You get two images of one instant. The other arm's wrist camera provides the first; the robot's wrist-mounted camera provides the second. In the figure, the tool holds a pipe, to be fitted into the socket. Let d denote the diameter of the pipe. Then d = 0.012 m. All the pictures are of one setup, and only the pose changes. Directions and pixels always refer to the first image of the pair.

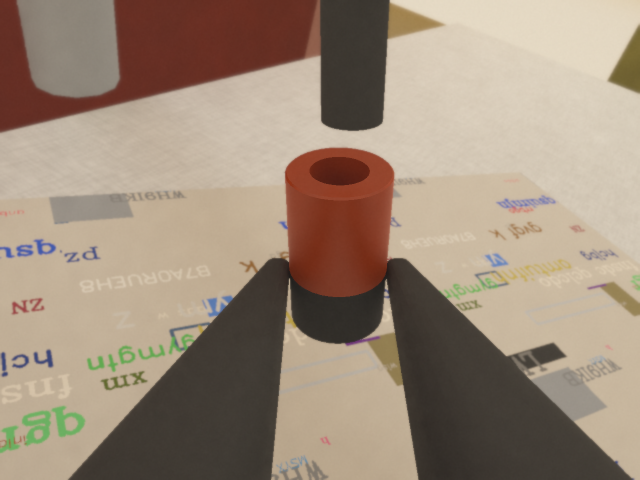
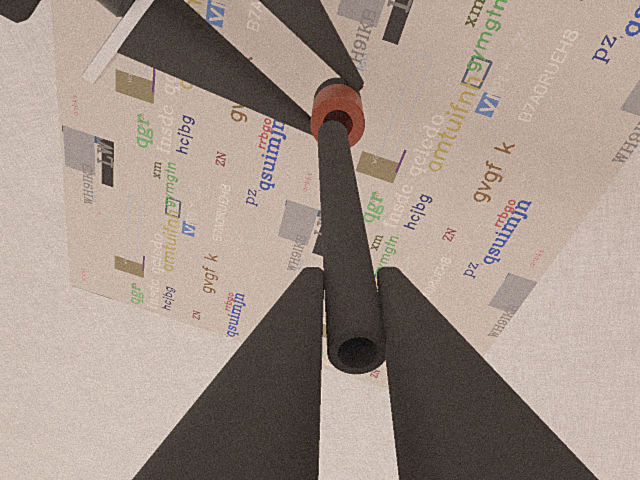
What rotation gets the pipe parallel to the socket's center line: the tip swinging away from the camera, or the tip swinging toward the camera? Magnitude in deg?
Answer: away, 3.3°
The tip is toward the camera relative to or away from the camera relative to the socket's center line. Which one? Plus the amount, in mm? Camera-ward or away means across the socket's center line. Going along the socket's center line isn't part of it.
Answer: toward, 0.8 mm
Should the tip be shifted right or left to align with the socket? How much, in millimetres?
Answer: left, 2.2 mm
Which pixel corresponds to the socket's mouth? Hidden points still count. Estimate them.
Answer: (339, 170)
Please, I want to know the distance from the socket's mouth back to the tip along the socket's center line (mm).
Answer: 11.4 mm

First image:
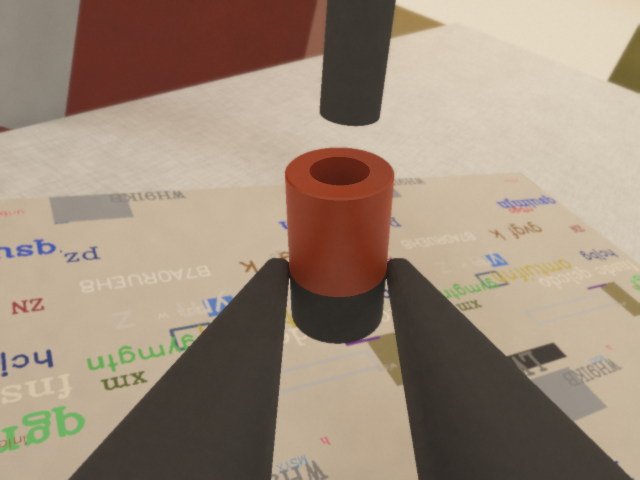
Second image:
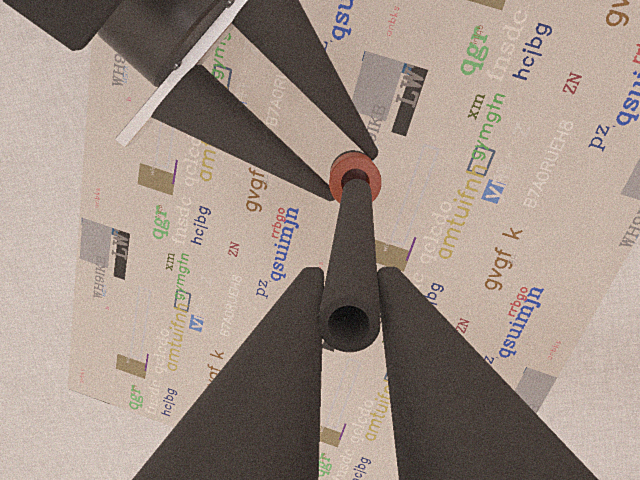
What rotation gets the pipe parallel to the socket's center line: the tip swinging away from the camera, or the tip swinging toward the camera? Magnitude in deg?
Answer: away, 0.3°
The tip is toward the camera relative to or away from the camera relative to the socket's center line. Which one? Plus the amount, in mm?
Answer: away, 2.2 mm
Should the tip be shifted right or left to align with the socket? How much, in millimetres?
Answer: left, 1.7 mm
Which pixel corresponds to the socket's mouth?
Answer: (339, 170)
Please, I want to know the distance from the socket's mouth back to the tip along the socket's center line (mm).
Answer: 11.4 mm

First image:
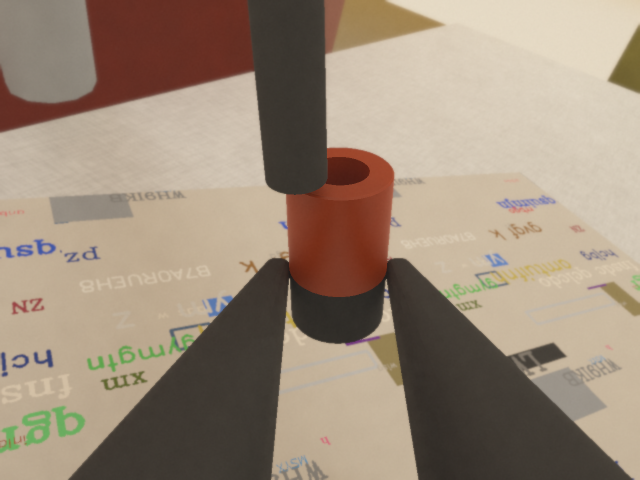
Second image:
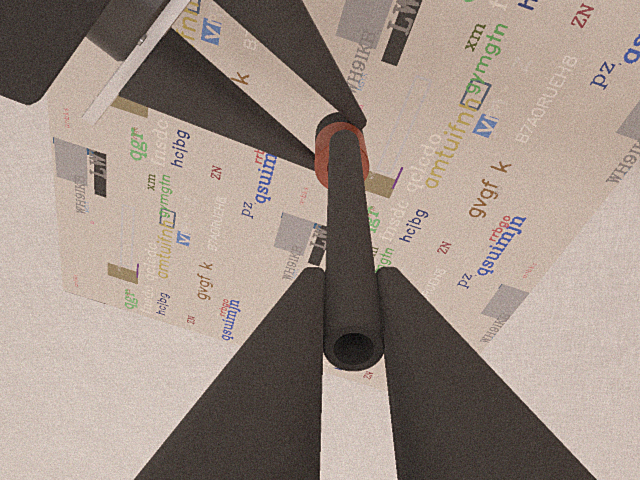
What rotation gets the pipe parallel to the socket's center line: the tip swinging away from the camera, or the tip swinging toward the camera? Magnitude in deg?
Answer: toward, 3.0°
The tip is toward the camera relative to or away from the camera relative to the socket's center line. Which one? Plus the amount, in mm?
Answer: toward, 7.3 mm
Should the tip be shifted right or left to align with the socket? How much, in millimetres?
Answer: right, 8.6 mm
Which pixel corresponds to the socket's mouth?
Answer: (339, 170)
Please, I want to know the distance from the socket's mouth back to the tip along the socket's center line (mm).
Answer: 2.4 mm

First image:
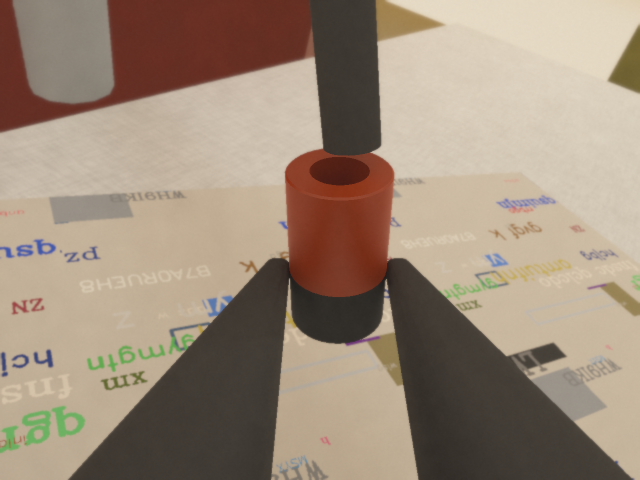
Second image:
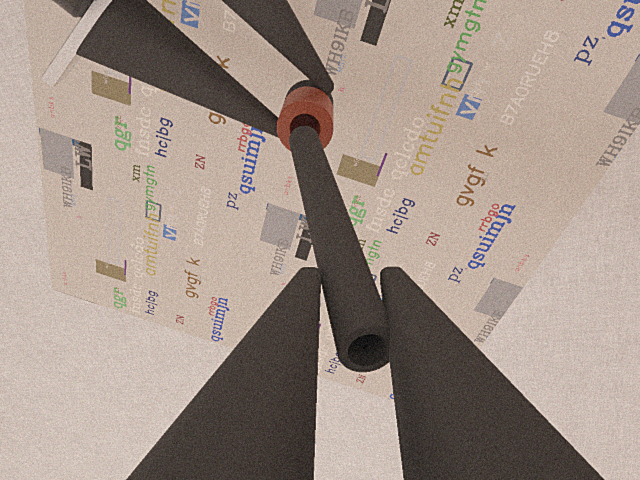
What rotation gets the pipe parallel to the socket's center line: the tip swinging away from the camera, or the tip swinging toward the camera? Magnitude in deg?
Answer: away, 6.7°
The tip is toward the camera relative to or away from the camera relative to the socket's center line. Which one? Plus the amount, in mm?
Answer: away, 2.3 mm
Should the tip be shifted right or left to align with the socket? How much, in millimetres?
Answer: left, 2.5 mm
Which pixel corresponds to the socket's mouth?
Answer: (339, 170)
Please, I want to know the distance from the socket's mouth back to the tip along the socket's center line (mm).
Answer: 4.6 mm

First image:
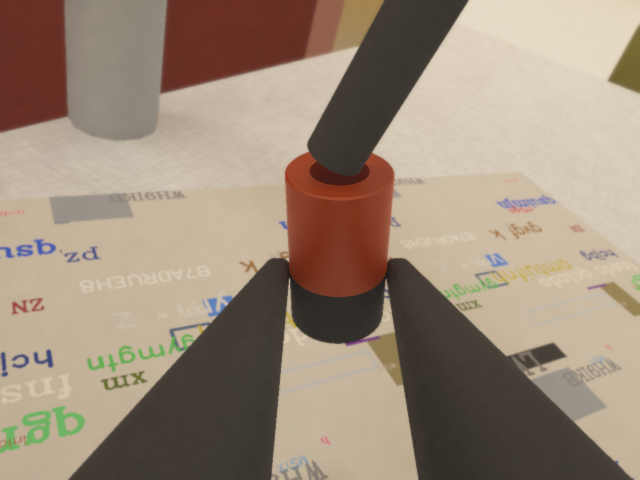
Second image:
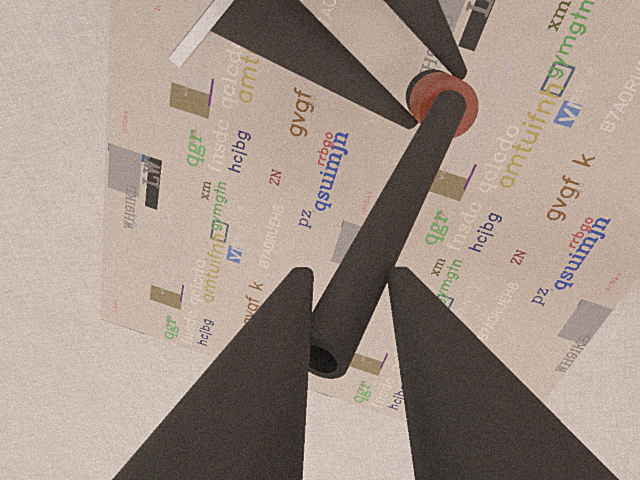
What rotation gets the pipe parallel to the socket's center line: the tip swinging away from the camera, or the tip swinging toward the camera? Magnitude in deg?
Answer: toward, 4.1°
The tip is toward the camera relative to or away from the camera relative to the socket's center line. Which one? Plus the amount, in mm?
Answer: toward, 1.7 mm
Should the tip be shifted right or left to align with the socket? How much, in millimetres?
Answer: right, 1.1 mm
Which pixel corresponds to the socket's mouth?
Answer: (339, 170)
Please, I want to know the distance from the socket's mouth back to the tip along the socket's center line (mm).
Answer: 4.1 mm

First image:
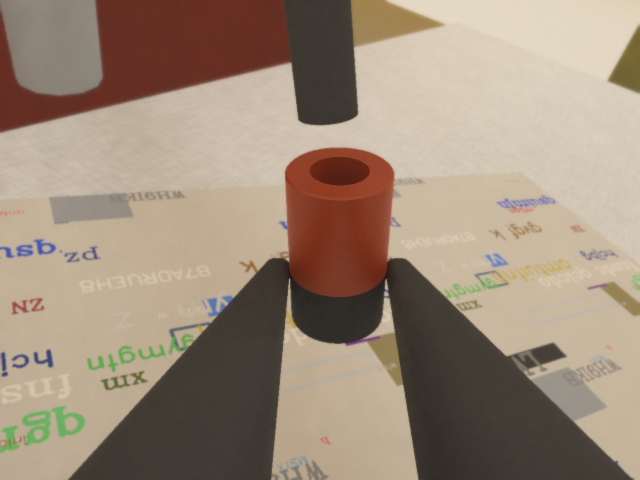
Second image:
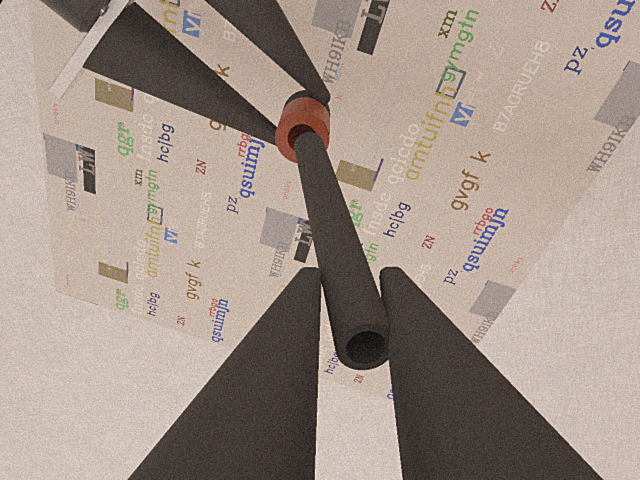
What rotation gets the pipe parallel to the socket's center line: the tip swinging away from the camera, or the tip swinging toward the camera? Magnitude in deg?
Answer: away, 5.0°
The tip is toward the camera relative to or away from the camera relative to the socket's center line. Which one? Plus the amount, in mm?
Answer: away, 2.3 mm
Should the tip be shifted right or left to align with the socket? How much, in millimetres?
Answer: right, 2.4 mm
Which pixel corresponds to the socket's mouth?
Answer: (339, 170)
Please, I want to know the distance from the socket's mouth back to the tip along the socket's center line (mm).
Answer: 11.0 mm
